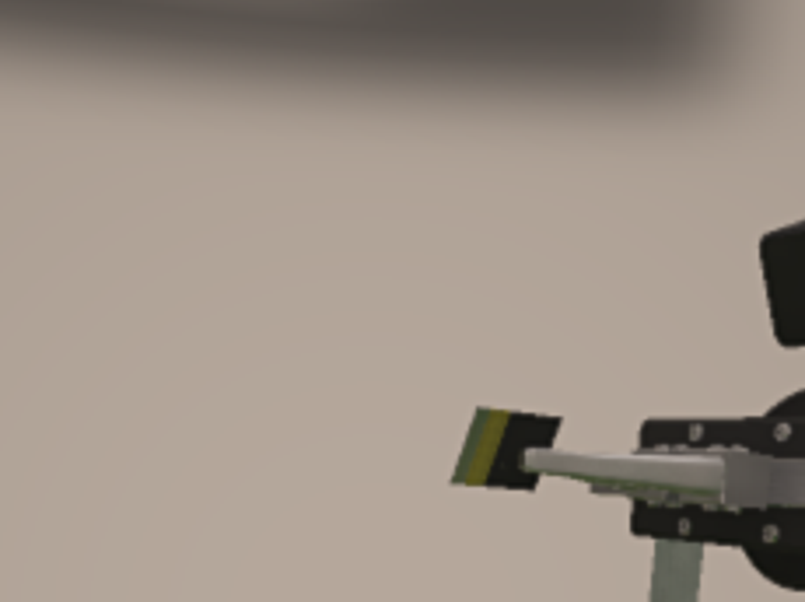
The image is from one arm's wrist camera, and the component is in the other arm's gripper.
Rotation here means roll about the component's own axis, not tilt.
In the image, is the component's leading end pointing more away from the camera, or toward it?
toward
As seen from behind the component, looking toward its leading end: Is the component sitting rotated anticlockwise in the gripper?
yes
